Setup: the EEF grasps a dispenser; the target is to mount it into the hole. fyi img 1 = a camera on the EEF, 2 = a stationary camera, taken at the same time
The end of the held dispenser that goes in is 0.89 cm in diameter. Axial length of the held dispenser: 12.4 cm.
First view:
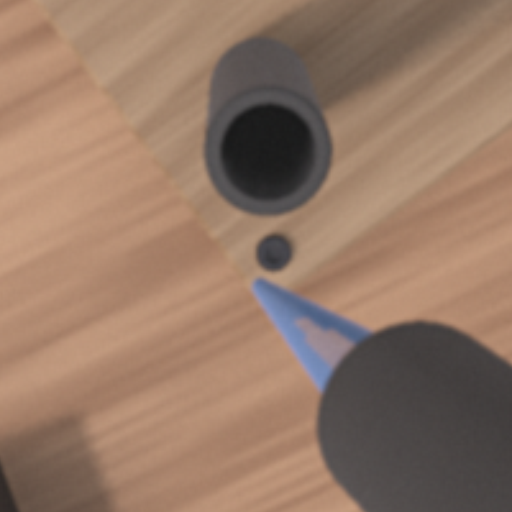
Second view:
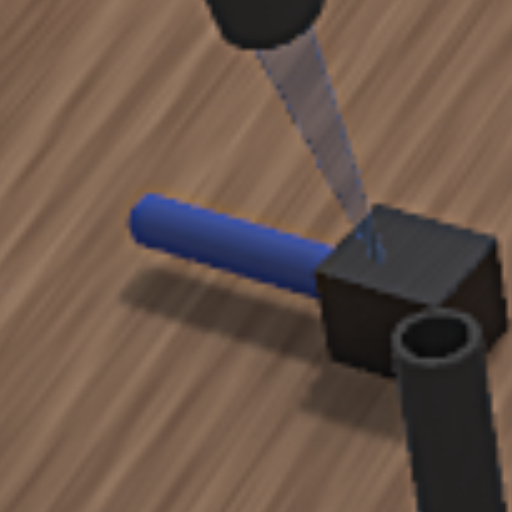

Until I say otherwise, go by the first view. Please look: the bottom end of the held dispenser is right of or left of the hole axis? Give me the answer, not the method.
left

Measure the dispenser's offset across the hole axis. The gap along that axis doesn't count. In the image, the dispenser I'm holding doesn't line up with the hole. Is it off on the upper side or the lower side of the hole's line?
lower

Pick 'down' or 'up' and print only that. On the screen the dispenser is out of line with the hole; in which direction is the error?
down

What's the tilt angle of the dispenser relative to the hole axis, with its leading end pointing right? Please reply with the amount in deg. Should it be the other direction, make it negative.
-12

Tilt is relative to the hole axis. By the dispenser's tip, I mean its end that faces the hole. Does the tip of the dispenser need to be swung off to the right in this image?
Yes.
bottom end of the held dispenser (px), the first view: (260, 286)
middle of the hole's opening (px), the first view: (268, 152)
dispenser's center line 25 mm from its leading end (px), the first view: (326, 343)
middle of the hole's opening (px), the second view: (436, 336)
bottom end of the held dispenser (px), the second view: (379, 260)
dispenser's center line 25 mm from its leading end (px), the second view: (327, 139)
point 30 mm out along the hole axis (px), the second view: (410, 166)
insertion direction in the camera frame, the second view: [0.17, 0.78, 0.61]
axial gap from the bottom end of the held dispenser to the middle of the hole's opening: 6.8 mm
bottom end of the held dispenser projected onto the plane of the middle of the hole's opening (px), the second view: (385, 297)
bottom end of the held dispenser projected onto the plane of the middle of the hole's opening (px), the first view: (259, 273)

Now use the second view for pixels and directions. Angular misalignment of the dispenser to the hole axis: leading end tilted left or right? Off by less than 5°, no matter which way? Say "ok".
right

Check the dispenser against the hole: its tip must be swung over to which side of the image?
Left

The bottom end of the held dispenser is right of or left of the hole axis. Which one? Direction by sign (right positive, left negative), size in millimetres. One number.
-6.2

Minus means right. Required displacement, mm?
-6.2 mm
